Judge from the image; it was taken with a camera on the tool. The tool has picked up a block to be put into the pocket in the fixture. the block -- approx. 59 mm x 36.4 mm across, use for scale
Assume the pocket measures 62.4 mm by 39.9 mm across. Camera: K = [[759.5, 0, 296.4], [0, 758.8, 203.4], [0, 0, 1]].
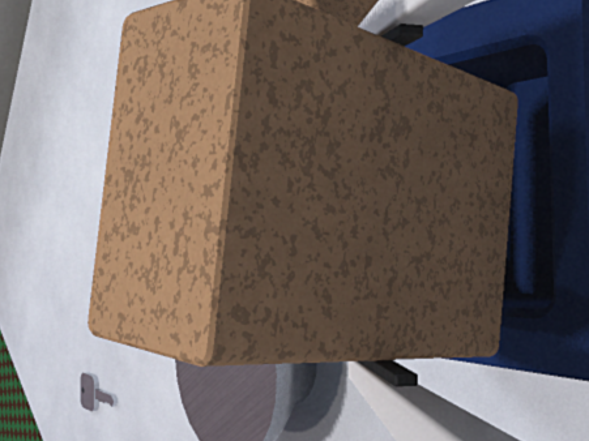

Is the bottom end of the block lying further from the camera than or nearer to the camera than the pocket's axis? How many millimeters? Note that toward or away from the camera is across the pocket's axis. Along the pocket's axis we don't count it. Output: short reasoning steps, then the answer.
Leading end at [441, 220], pocket at [475, 180]
Gap along the axis ≈ 14.1 mm
Pushed straight in, it lands at [479, 220]
Its miss has a component of 4.9 px nearer to the camera
Scale that way ≈ 3.23 px/mm
Offset = 4.9 / 3.23 = 1.5 mm
Answer: 1.5 mm nearer
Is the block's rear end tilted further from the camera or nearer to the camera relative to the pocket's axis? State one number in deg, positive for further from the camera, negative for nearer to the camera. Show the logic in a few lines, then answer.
Leading end at [441, 220]
50 mm back along its center line: [288, 193]
If it were straight, that would be at [269, 220]
The difference has a component of 15.4 px nearer to the camera
At about 3.08 px/mm, that's 15.4 / 3.08 = 5.0 mm
Its rear end leans asin(5.0 / 50) = 6° that way, so its leading end points further from the camera
Answer: -6
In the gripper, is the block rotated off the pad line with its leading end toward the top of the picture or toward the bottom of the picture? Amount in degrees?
6 deg down
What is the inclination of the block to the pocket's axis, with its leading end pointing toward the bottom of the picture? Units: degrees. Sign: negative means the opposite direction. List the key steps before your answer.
Leading end at [441, 220]
50 mm back along its center line: [288, 193]
If it were straight, that would be at [269, 220]
The difference has a component of 28.4 px toward the top of the picture
At about 5.16 px/mm, that's 28.4 / 5.16 = 5.5 mm
Its rear end leans asin(5.5 / 50) = 6° that way, so its leading end points toward the bottom of the picture
Answer: 6
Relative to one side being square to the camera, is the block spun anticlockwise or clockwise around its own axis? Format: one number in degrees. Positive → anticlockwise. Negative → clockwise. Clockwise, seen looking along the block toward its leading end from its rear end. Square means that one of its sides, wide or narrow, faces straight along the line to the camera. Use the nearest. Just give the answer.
7
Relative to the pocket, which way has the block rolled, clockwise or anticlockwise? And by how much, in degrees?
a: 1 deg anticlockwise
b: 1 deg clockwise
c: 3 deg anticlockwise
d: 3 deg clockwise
d
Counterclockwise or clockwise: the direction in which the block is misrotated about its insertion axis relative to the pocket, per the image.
clockwise
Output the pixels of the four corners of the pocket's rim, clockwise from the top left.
[414, 70], [541, 39], [549, 311], [419, 300]
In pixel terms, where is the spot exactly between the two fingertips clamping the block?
[359, 204]
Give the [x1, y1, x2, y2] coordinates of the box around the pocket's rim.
[414, 39, 549, 311]
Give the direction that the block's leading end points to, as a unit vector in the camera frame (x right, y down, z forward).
[0.72, 0.12, 0.69]
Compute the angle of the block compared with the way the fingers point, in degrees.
60
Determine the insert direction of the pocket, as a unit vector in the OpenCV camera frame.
[0.79, 0.01, 0.61]
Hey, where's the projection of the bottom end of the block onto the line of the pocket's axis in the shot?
[437, 178]
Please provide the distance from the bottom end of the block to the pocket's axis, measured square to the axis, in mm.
10.1
